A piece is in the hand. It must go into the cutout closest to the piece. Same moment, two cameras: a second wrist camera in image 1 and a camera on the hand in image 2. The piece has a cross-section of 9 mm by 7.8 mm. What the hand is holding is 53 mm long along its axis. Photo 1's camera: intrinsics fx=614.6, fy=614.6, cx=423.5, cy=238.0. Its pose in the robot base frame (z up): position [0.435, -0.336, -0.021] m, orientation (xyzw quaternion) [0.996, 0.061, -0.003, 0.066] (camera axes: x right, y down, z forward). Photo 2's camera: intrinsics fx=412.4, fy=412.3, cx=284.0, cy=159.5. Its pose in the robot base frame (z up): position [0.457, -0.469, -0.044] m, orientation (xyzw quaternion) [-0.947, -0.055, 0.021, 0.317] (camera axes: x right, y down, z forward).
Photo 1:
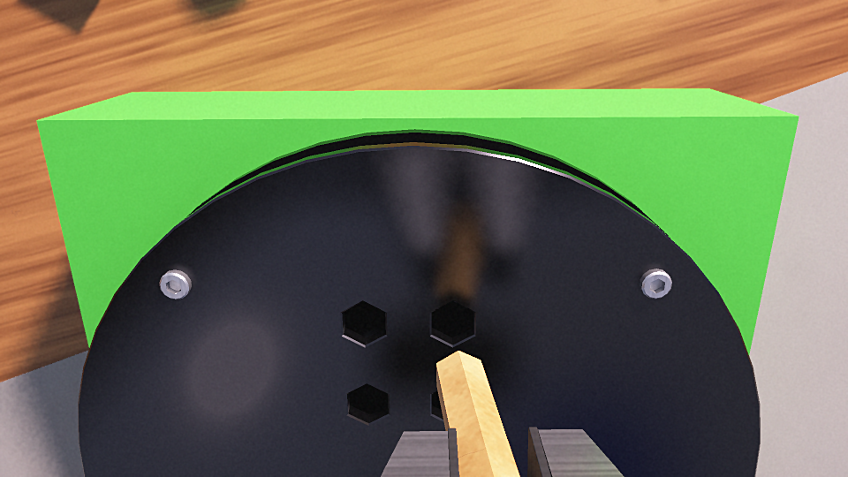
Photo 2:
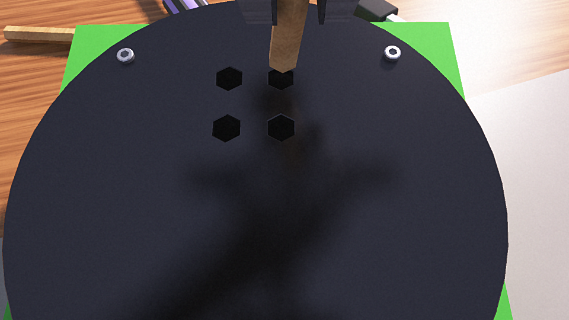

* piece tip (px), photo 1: x=458, y=371
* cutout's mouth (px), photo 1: x=452, y=324
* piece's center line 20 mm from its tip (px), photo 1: x=478, y=448
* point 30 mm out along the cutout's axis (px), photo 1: x=459, y=424
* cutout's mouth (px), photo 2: x=280, y=77
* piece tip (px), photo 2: x=282, y=61
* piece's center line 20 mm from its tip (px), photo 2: x=289, y=12
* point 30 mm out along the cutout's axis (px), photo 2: x=279, y=10
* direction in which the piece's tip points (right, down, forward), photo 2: [-0.10, 0.40, 0.91]
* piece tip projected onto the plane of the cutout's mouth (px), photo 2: x=282, y=84
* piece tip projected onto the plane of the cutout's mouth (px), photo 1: x=455, y=336
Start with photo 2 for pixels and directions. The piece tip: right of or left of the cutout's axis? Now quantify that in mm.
right, 0.5 mm
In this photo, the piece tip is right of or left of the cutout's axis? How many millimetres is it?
right, 0.5 mm
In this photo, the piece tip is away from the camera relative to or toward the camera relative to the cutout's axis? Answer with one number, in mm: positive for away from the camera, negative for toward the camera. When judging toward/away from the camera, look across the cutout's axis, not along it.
-2.7
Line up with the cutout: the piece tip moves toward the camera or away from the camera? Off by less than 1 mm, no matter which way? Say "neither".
away
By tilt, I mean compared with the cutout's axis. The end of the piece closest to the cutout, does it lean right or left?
It leans left.
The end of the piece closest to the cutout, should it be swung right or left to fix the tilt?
It should be swung right.
